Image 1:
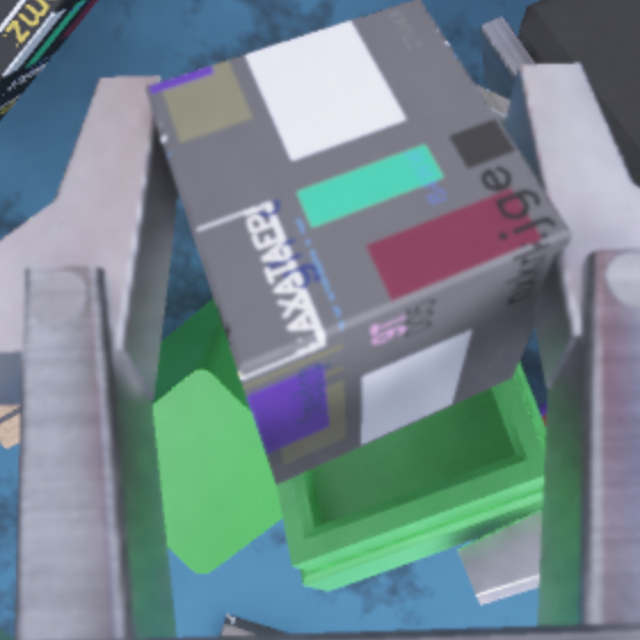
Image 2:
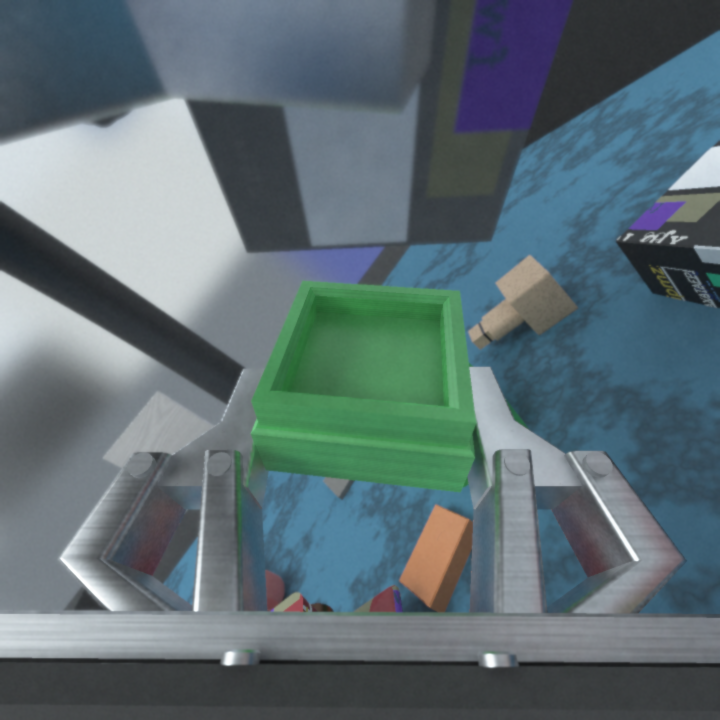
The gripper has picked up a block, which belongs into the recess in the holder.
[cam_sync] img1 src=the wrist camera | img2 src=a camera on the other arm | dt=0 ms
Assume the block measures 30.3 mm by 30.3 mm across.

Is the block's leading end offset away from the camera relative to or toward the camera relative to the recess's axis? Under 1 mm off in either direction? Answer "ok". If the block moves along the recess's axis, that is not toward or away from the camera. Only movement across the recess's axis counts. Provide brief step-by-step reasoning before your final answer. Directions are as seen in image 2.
Image 2: leading end at (364, 176), recess at (371, 337)
Image 1: leading end at (348, 314), recess at (381, 382)
Let g be the gap along the axis, d the offset away from image 2's camera, and s the offset to the right in image 2
s ≈ -1.6 mm
In image 2 it looks 23.4 mm out along the axis: 0.75 g + 0.66 d + 0.01 s = 23.4
In image 1 it looks 2.6 mm across the axis (right is positive): -0.94 d + 0.35 s = 2.6
Solving: g = 34.2 mm, d = -3.4 mm
So: Toward
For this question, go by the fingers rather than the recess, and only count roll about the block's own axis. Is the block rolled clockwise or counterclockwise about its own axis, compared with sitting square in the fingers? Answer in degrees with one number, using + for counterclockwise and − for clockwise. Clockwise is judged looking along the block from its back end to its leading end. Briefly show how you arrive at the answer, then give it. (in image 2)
Across its leading end, its midline runs from (265, 181) to (466, 171)
Square in the fingers, that would run from (275, 160) to (465, 194)
So it's rolled about 21° counterclockwise
So: 21
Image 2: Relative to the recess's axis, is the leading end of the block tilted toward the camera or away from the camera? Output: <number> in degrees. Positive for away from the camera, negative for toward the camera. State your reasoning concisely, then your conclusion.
If it were straight, the block would be seen about 72° from end-on
It's seen about 57° from end-on
Its back end leans 72 - 57 = 15° toward the camera, so its leading end points away from the camera
So: 15
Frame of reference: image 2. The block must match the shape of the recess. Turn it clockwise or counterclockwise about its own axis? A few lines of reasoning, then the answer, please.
Across its leading end, its midline runs from (265, 181) to (466, 171)
Matched to the recess, that would run from (267, 173) to (467, 179)
So it's rolled about 8° counterclockwise
So: Clockwise
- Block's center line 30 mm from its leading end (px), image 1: (344, 197)
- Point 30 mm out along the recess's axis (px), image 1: (329, 324)
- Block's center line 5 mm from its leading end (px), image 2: (363, 141)
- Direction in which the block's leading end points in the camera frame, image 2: [0.04, 0.51, 0.86]
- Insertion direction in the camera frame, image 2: [0.00, 0.71, 0.70]
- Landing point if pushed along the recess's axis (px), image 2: (364, 347)
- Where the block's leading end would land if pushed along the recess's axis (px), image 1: (404, 382)
